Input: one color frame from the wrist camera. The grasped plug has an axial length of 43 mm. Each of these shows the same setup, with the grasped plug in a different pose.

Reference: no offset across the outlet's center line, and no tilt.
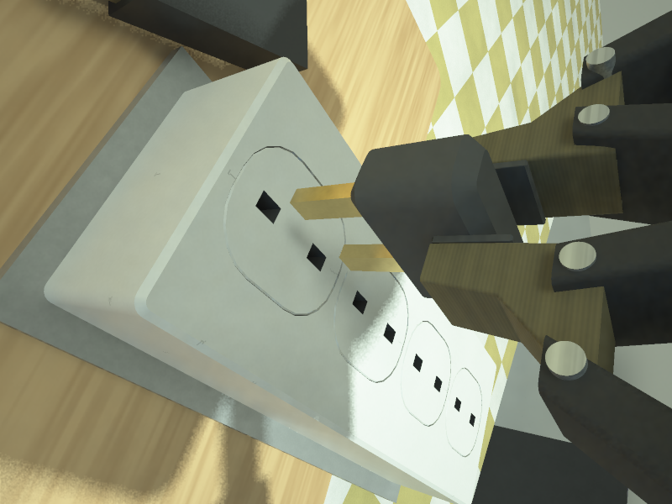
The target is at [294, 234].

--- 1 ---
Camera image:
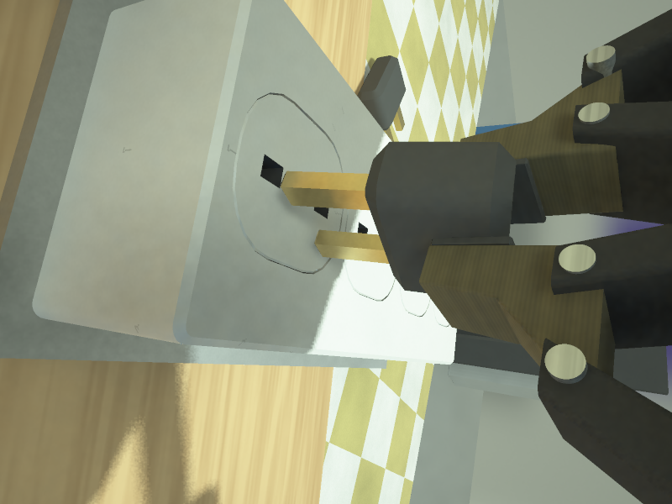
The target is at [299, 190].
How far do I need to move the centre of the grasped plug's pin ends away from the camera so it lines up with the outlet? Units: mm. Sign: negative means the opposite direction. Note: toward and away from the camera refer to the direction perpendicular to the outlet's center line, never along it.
1.7
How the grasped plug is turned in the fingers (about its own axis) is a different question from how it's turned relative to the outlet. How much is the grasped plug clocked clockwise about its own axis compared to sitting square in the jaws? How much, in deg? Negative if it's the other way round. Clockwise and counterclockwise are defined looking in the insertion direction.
-3
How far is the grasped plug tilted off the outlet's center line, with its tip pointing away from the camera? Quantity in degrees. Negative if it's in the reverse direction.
-6
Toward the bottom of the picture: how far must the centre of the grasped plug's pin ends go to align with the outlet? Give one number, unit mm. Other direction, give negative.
-6.4
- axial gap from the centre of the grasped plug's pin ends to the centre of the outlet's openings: 2.3 mm

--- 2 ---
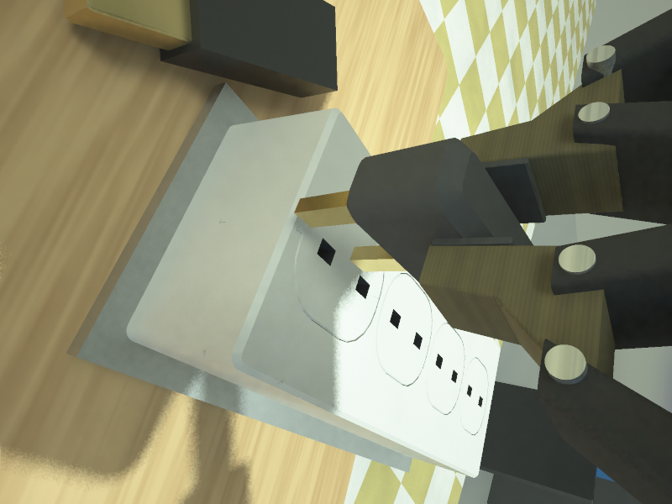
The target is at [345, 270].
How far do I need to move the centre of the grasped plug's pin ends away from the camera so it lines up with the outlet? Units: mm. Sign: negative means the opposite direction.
15.6
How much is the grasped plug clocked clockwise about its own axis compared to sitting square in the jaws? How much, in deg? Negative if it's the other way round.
-4
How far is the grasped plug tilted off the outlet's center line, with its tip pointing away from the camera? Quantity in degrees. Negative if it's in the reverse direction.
8
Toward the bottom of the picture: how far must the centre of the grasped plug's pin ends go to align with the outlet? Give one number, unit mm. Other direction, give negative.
8.6
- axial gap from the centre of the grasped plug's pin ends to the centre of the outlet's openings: 5.7 mm

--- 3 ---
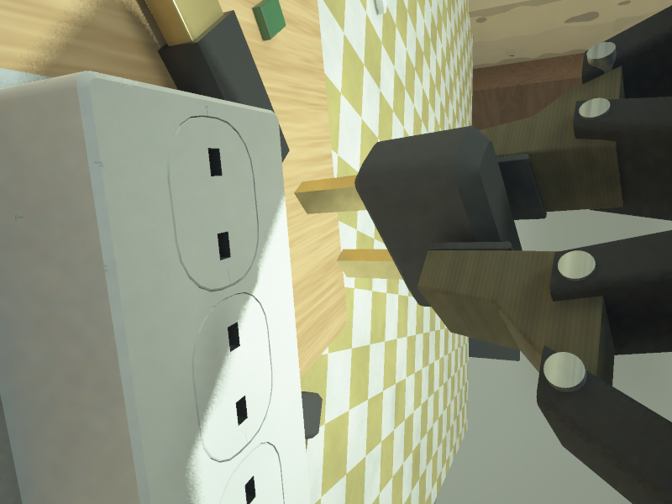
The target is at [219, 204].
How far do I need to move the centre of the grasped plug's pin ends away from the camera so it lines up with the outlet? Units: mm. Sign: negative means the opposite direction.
-1.6
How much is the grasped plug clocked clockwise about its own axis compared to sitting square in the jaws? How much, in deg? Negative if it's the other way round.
10
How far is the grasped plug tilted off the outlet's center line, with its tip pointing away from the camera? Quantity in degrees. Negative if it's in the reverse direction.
15
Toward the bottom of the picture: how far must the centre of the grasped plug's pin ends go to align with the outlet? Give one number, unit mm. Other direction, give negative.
-7.9
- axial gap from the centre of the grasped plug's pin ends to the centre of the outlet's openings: 29.1 mm

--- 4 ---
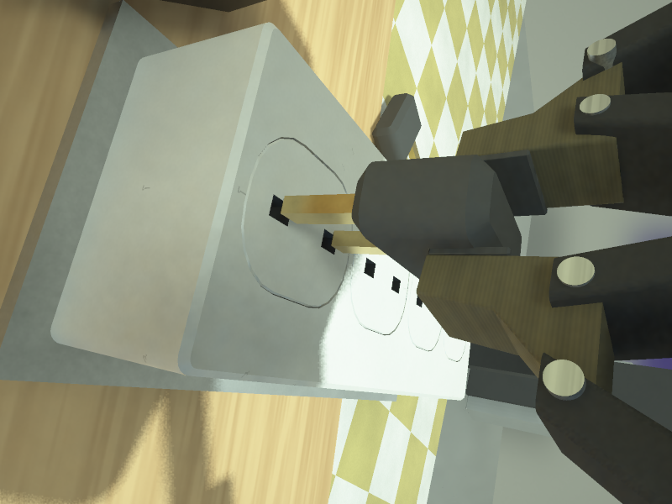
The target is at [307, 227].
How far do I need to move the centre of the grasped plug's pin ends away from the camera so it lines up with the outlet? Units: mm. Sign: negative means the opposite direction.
0.2
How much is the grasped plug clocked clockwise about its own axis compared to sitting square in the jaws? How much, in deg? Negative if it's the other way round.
-17
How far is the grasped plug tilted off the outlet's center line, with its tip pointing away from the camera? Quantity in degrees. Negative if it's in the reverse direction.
0
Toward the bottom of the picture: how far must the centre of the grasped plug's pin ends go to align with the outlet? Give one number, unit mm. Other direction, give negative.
0.1
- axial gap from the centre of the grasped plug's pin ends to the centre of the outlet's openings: 2.4 mm

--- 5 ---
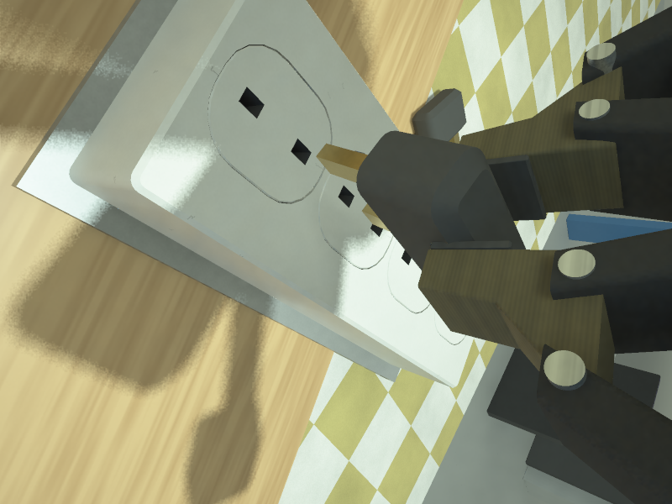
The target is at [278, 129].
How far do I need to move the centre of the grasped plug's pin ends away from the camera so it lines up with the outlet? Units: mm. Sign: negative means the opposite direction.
-0.2
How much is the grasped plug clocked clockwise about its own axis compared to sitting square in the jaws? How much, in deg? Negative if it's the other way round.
-4
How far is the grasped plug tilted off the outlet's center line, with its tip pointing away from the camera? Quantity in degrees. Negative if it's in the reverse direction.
9
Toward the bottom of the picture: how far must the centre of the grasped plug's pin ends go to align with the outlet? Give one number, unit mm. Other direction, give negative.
-15.0
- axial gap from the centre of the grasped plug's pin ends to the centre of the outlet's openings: 27.3 mm

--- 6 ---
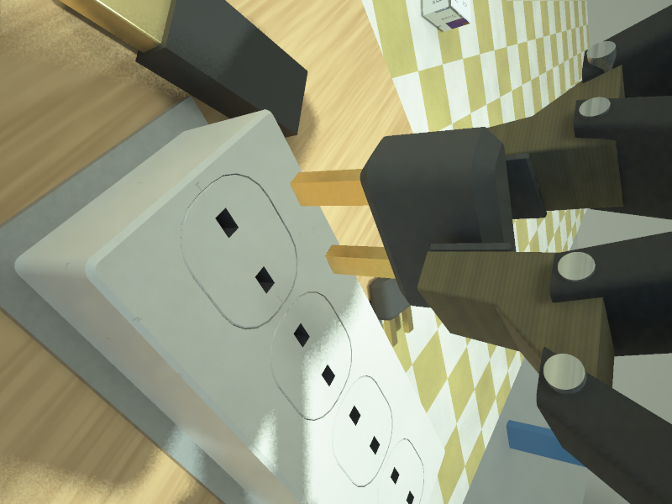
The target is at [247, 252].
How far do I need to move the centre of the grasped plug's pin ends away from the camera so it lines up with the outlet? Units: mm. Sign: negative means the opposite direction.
6.6
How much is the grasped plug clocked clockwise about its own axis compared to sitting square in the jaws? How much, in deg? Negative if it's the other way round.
12
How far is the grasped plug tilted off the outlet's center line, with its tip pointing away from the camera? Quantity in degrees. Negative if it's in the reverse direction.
-6
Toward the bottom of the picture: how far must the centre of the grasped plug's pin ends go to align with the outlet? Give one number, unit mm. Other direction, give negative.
6.5
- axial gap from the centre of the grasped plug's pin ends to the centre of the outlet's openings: 31.3 mm

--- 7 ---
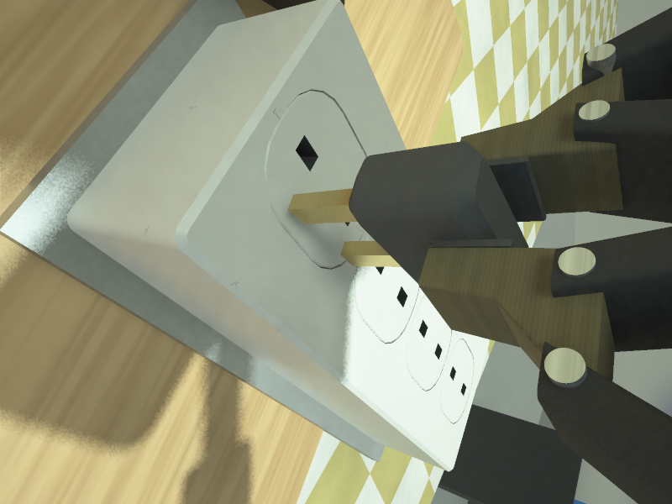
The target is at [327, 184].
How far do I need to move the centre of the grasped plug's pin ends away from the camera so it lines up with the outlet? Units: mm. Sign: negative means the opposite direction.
3.4
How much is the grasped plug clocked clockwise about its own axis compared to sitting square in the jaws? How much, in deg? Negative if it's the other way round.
-7
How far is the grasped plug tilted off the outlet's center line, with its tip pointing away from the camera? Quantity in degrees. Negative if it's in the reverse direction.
2
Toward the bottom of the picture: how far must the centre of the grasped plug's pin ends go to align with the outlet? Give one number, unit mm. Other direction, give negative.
-12.0
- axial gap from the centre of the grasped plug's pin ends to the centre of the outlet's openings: 2.4 mm
